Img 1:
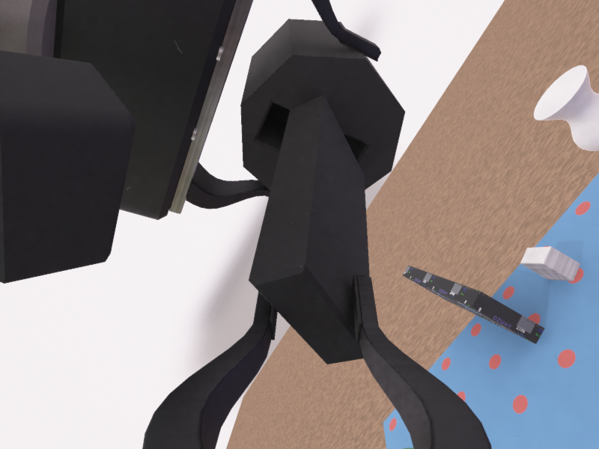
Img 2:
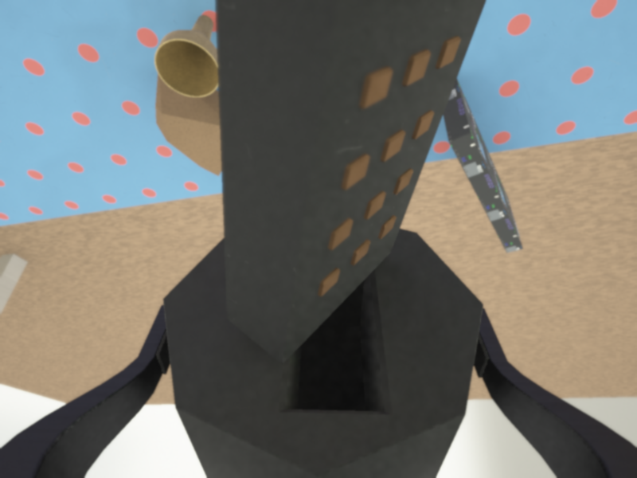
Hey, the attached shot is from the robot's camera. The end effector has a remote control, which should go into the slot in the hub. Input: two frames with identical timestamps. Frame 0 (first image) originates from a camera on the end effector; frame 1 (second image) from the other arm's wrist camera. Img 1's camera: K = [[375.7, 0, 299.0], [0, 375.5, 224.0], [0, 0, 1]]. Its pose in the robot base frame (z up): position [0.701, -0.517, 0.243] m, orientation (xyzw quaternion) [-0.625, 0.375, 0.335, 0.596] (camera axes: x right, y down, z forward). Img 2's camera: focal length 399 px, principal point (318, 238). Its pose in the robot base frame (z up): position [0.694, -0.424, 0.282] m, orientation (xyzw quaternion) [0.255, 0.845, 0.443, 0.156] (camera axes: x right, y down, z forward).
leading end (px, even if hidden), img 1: (329, 143)
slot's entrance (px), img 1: (312, 143)
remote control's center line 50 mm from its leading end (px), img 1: (323, 221)
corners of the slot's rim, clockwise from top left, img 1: (272, 103), (366, 145), (346, 178), (256, 140)
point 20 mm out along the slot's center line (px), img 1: (315, 165)
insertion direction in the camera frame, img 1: [-0.04, -0.61, 0.79]
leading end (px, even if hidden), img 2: (317, 285)
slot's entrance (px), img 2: (334, 310)
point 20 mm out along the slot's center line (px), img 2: (336, 242)
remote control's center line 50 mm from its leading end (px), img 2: (363, 70)
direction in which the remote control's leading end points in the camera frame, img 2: [-0.14, 0.71, 0.69]
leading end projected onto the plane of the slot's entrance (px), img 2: (317, 290)
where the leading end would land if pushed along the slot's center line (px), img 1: (328, 141)

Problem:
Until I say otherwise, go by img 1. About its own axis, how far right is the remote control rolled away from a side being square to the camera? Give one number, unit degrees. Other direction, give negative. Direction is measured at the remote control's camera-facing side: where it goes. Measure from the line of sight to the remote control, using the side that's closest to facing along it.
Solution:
-29

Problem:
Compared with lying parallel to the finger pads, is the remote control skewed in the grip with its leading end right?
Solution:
yes

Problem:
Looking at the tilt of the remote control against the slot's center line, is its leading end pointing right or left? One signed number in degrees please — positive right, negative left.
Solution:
9

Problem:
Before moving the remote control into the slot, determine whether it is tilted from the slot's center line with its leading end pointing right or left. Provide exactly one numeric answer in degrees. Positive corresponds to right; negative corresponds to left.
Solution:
9

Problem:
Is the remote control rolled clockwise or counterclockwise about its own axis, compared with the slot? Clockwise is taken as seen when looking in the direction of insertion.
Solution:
clockwise

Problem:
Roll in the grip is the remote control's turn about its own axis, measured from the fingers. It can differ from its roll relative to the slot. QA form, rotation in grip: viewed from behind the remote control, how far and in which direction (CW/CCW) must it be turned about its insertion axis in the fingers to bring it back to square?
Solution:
27° CW

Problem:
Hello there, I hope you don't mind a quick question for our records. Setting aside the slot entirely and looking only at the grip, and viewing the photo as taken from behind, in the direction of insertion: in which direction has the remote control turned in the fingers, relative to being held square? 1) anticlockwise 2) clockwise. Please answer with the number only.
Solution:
1
